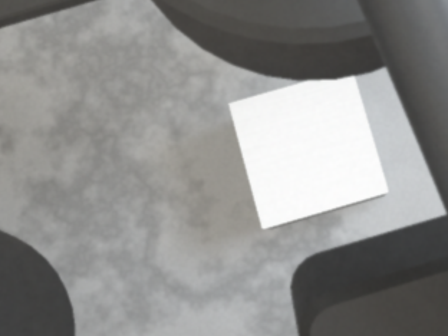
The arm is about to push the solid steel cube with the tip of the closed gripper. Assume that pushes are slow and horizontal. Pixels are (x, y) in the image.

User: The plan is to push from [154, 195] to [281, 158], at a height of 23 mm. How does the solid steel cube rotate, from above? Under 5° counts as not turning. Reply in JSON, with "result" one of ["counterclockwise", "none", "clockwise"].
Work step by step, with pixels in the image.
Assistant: In the image, it goes mostly right.
The center of mass is at [310, 152].
The push's line passes through the center of mass.
Pushing right, through the center of mass, slides it with almost no turn.
Answer: {"result": "none"}
